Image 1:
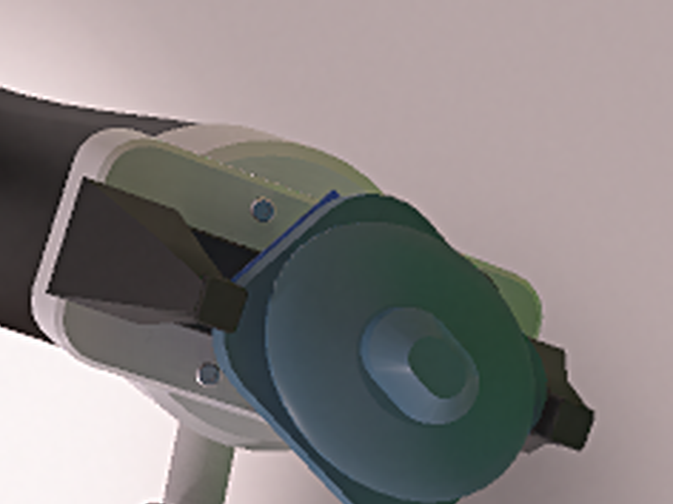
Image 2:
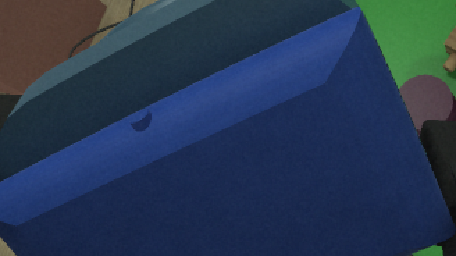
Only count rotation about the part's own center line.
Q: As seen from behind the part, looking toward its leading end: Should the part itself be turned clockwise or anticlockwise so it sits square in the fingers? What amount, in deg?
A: Clockwise, 30.4°
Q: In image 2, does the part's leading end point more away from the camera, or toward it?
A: Away
